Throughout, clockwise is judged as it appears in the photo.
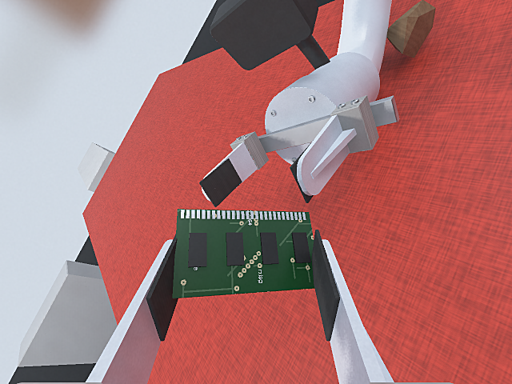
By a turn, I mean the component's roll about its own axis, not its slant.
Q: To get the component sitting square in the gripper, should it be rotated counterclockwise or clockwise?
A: counterclockwise
